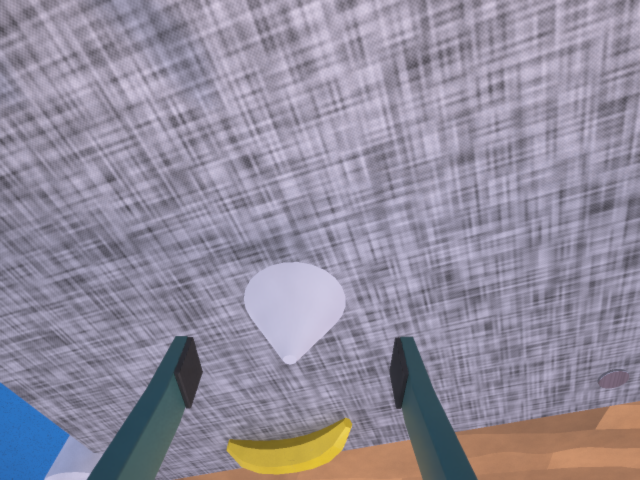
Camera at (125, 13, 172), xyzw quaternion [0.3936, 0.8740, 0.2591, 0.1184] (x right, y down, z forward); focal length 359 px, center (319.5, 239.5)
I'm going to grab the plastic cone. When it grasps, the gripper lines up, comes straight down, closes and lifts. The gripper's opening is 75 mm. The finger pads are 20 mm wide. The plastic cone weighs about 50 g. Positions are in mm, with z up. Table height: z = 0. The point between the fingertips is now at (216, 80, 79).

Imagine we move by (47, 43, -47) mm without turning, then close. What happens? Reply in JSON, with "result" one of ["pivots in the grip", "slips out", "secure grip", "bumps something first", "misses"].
{"result": "slips out"}

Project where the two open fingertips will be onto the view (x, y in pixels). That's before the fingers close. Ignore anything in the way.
(242, 361) and (368, 361)

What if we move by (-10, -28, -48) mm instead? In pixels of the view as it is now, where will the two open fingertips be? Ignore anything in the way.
(188, 232) and (350, 232)

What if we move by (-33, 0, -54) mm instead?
(267, 227) and (425, 227)

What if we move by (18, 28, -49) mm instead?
(250, 320) and (386, 321)
